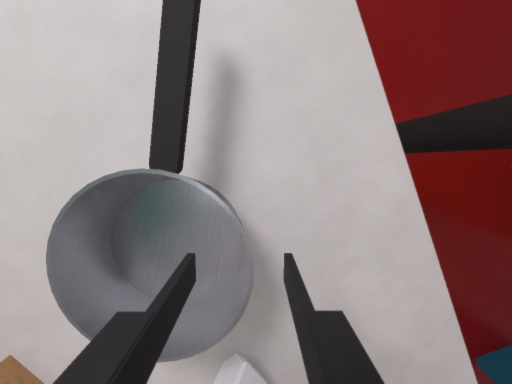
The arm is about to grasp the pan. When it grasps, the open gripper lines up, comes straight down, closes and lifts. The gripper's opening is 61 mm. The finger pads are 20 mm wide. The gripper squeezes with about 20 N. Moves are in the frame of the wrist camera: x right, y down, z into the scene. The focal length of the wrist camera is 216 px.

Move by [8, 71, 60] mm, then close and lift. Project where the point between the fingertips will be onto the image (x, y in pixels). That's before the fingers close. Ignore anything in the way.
[252, 318]

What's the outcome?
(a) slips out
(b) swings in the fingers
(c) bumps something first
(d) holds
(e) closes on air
c

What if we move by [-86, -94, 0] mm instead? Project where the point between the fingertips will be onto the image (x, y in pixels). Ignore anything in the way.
[117, 131]

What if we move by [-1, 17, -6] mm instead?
[237, 293]

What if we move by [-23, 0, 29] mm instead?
[214, 254]

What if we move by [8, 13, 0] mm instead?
[251, 284]

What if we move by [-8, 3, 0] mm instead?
[227, 270]

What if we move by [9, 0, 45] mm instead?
[253, 249]

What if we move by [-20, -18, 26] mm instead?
[218, 232]

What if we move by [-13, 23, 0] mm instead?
[221, 299]
